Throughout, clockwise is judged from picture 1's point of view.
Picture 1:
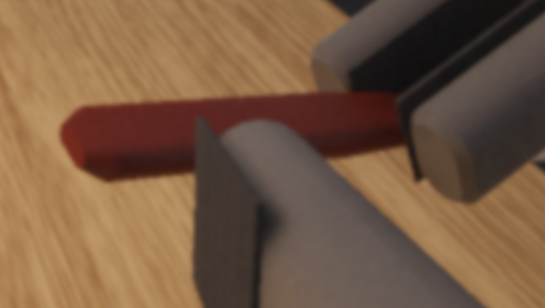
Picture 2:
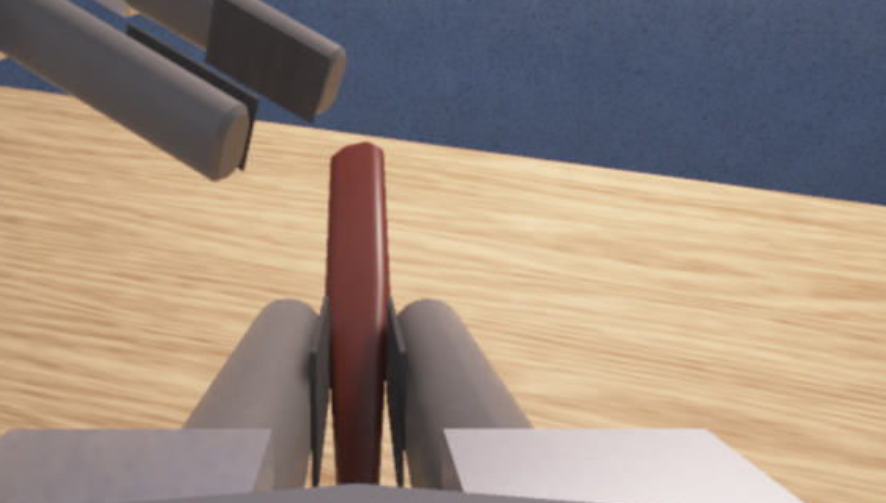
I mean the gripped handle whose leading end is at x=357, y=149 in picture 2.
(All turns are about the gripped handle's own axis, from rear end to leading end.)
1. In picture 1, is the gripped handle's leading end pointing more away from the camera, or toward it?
Toward
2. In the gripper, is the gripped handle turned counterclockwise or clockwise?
Clockwise
